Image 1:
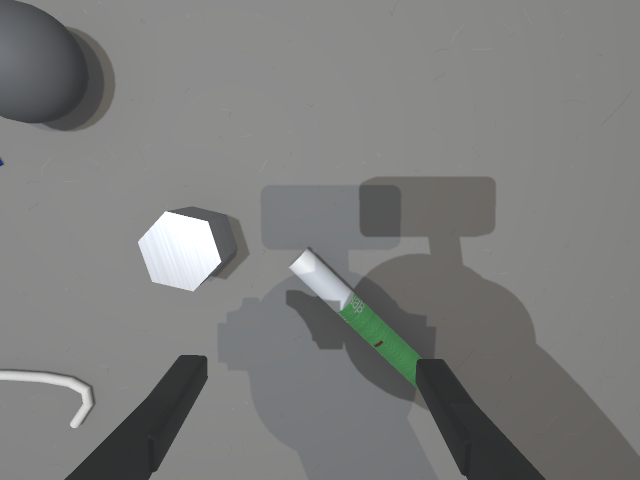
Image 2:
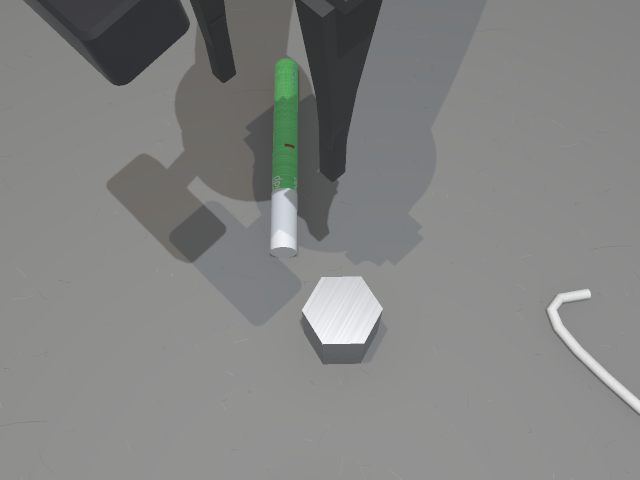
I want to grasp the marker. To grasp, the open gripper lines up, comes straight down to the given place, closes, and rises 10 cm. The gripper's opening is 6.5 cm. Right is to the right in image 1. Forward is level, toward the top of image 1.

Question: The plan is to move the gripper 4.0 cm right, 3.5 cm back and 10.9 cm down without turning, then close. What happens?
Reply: It slips out of the fingers as they lift.

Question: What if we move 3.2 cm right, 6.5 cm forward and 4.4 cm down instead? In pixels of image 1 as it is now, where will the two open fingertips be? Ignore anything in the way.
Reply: (311, 162) and (472, 166)

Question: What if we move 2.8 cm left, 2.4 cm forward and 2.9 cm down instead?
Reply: (151, 272) and (323, 275)

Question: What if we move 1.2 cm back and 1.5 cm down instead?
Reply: (220, 381) and (403, 383)

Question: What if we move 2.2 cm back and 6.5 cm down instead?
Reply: (246, 348) and (380, 350)
